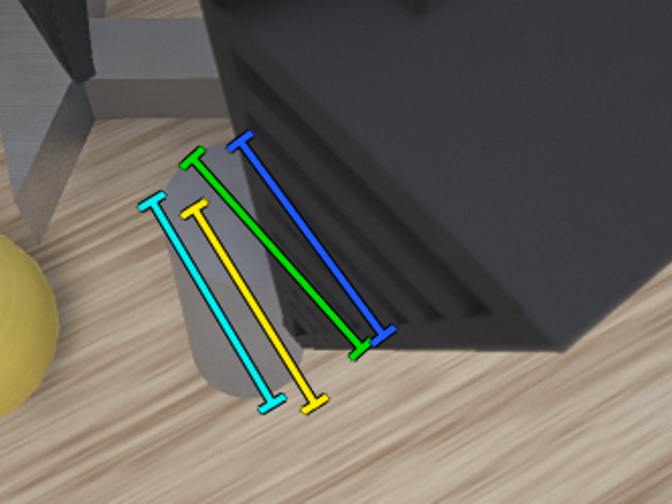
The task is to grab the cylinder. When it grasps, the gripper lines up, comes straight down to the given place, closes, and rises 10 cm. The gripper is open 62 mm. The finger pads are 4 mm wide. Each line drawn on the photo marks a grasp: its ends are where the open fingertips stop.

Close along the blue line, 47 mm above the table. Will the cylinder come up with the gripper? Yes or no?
No
